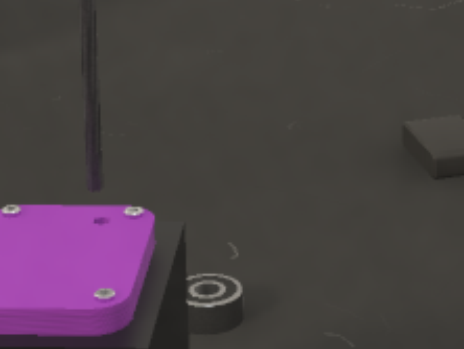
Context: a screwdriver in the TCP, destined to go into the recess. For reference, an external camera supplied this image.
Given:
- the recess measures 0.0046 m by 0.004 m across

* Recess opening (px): (101, 220)
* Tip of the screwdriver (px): (95, 189)
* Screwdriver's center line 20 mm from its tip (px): (91, 111)
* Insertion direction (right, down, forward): [0.02, 0.97, 0.25]
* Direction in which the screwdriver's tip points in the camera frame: [0.02, 0.97, 0.25]
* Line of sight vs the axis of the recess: 66°
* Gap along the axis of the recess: 11.0 mm
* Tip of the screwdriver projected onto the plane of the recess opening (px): (97, 231)
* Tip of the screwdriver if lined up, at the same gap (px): (99, 179)

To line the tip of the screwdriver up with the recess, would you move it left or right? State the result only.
Right

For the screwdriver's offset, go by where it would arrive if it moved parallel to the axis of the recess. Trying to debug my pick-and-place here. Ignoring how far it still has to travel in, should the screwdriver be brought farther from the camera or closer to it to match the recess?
Farther

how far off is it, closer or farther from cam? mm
closer, 5.8 mm

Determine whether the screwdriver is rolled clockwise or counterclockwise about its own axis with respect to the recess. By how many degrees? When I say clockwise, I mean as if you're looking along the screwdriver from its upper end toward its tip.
Can't tell exactly from this view: probably between 62° clockwise and 2° clockwise. I'd look again from closer, or from another side.

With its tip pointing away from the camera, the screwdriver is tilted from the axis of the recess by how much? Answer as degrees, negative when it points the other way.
0
